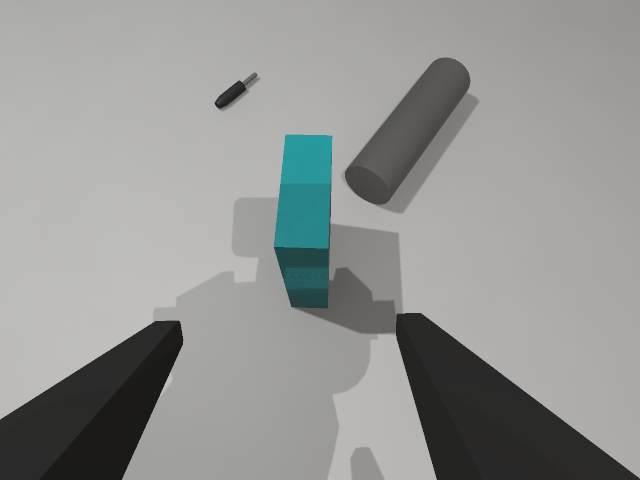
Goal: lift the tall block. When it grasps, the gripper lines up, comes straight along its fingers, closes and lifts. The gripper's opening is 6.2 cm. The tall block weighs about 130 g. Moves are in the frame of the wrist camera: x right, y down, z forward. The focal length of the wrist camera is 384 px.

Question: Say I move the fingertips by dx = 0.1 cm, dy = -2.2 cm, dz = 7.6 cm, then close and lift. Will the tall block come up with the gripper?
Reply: Yes.

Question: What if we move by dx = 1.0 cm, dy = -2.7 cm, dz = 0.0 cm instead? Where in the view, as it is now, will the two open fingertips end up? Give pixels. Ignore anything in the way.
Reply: [215, 239] and [430, 232]

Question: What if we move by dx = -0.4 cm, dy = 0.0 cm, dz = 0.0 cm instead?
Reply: [166, 330] and [380, 324]

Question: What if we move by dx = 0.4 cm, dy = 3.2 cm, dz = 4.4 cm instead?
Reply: [230, 384] and [383, 379]
